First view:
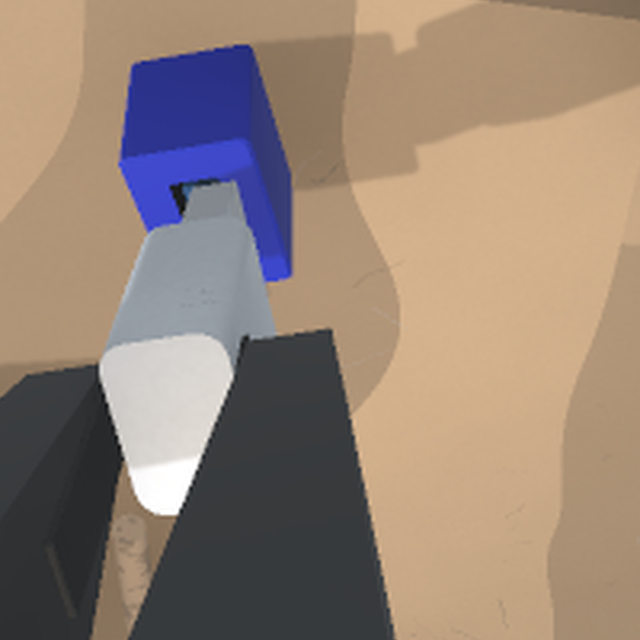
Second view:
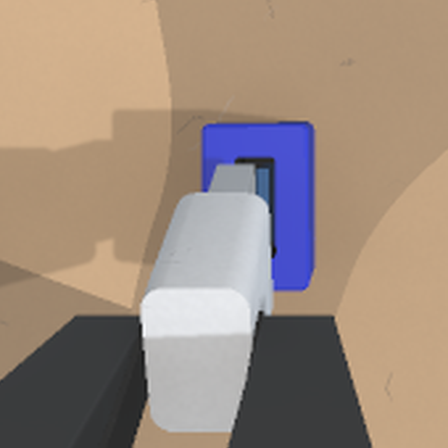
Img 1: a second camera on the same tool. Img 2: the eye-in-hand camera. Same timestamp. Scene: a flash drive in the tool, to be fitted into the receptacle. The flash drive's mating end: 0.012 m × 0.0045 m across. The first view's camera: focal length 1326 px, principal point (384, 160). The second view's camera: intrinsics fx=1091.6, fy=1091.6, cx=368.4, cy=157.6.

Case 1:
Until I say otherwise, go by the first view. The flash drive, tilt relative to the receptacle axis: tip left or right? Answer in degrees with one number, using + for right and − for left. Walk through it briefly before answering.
Tip at (227, 237)
30 mm back along its center line: (185, 407)
If it were straight, that would be at (217, 499)
The difference has a component of 35.6 px left
At about 12.47 px/mm, that's 35.6 / 12.47 = 2.9 mm
Its back end leans asin(2.9 / 30) = 6° that way, so its tip points right
=> 6
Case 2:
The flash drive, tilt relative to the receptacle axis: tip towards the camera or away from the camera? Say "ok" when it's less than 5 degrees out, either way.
away
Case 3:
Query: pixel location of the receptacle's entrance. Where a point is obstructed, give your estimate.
(209, 224)
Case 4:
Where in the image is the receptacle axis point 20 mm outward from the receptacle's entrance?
(201, 384)
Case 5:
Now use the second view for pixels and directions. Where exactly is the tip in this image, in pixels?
(238, 209)
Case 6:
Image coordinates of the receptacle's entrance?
(255, 208)
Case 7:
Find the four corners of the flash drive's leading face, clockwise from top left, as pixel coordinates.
(216, 163), (254, 163), (258, 253), (221, 253)
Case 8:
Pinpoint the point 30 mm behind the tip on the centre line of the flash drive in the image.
(203, 346)
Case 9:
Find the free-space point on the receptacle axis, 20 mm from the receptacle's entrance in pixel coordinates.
(235, 226)
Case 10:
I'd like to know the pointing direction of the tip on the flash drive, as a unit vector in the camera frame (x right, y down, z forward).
[0.00, -0.39, 0.92]
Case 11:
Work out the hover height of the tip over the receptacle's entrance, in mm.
2.1 mm
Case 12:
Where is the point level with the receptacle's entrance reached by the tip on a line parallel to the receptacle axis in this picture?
(240, 207)
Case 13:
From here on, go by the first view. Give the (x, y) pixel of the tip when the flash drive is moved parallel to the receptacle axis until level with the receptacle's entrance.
(227, 222)
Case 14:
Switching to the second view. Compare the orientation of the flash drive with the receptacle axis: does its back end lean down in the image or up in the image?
down
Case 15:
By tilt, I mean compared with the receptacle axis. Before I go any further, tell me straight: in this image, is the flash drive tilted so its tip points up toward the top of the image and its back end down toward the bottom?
Yes
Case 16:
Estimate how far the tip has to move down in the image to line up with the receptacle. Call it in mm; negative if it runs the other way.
0.1
